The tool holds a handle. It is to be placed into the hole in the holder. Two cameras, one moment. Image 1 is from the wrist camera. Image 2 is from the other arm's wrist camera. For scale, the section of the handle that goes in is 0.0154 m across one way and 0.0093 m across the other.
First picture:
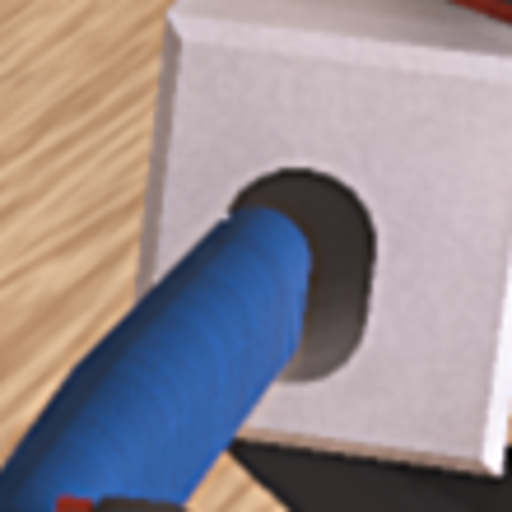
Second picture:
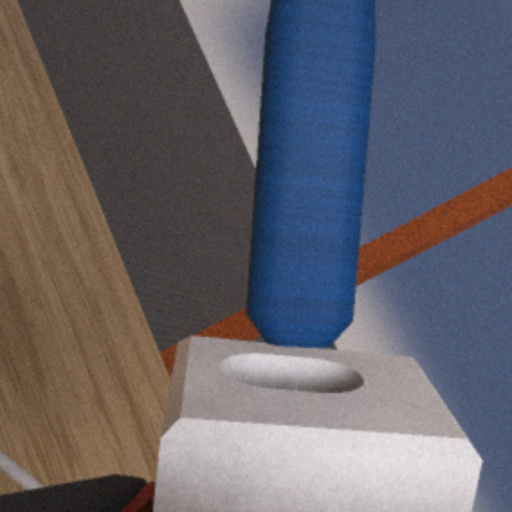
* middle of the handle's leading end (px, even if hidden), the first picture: (264, 278)
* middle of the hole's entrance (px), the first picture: (293, 277)
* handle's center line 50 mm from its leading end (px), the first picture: (84, 491)
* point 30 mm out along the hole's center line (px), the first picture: (270, 381)
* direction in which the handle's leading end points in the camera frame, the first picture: [0.25, -0.18, 0.95]
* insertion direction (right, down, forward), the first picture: [0.09, -0.16, 0.98]
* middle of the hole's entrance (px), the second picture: (293, 372)
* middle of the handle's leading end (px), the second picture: (298, 344)
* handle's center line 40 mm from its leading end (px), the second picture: (319, 60)
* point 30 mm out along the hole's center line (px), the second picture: (323, 160)
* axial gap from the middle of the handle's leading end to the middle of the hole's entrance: 3.4 mm
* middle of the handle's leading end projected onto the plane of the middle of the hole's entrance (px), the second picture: (294, 366)
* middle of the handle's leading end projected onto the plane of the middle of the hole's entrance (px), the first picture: (266, 268)
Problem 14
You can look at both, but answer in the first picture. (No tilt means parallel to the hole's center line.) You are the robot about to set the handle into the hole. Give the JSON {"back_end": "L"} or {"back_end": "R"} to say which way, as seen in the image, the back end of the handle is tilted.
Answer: {"back_end": "L"}
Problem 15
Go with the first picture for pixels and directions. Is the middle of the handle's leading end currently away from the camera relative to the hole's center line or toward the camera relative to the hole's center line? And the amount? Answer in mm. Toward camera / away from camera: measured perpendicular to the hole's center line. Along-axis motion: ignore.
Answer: toward, 0.1 mm
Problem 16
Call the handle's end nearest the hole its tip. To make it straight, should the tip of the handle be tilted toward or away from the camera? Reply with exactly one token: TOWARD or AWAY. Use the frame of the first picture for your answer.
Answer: AWAY
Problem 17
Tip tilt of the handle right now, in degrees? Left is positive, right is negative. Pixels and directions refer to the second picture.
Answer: -4°
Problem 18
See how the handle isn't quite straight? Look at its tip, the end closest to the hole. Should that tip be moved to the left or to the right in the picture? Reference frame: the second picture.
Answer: Left
